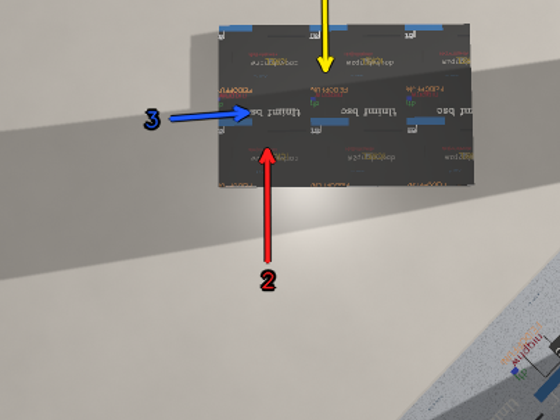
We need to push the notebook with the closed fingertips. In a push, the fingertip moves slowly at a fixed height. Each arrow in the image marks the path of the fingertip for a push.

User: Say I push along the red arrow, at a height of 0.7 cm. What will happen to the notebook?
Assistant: It slides, and turns clockwise by about 15° (seen from above).
